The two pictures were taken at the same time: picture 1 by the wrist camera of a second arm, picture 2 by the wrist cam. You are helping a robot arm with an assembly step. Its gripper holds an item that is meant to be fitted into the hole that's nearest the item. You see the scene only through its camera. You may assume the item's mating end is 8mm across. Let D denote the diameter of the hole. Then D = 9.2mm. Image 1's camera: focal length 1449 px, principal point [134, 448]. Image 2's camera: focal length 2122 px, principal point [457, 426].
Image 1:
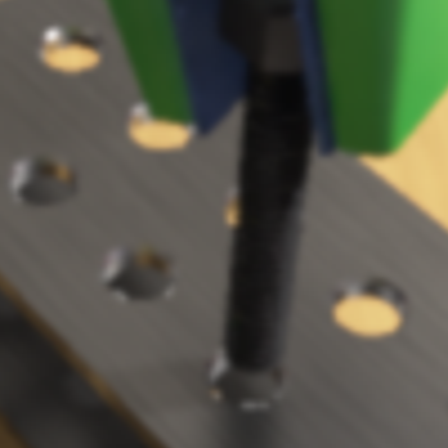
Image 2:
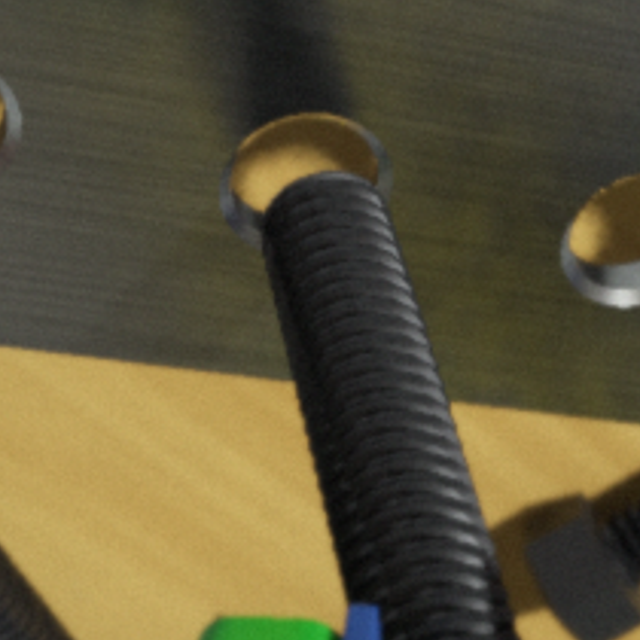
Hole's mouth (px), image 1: [246, 374]
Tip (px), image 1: [253, 352]
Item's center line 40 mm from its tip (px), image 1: [282, 91]
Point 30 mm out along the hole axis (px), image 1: [265, 195]
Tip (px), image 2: [323, 221]
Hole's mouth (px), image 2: [306, 187]
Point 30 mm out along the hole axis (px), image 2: [397, 531]
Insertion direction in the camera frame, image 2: [-0.20, -0.66, 0.72]
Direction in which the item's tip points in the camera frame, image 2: [-0.21, -0.66, 0.72]
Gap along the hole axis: 4 mm
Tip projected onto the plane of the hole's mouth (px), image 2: [313, 182]
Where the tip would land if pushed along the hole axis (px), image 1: [251, 374]

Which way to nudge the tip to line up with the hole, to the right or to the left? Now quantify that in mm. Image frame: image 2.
0 mm
